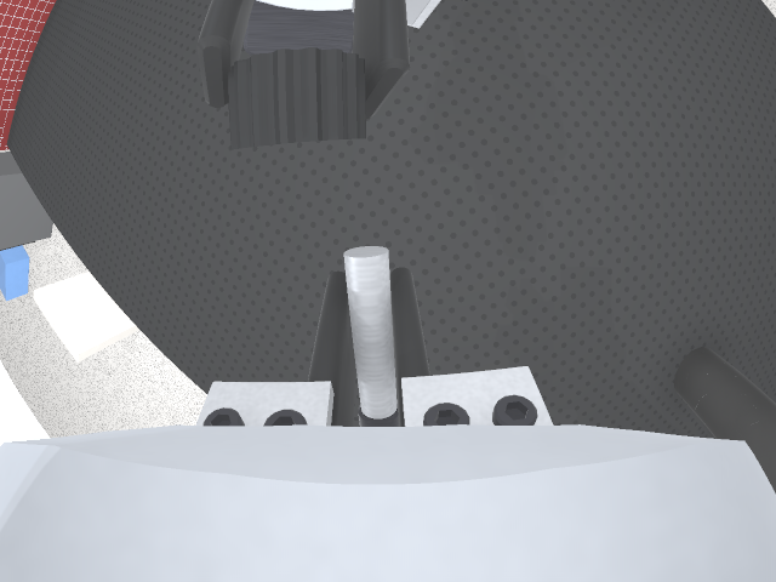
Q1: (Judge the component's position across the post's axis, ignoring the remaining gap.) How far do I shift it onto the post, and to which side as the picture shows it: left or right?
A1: 9.9 mm to the right

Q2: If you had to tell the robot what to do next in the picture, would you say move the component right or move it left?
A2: I'd say move it right.

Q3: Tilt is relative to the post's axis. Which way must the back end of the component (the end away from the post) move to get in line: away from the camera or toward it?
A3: Away from the camera

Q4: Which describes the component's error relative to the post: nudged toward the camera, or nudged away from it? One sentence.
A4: It's nudged toward the camera.

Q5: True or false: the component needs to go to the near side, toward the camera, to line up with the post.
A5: False

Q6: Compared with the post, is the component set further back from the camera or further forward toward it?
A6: Further forward

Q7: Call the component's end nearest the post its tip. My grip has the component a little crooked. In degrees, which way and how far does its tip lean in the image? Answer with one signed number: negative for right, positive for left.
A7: 1.9°

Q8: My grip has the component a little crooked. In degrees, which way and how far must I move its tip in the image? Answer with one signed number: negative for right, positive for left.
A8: -1.9°

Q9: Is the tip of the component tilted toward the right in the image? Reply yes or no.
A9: no
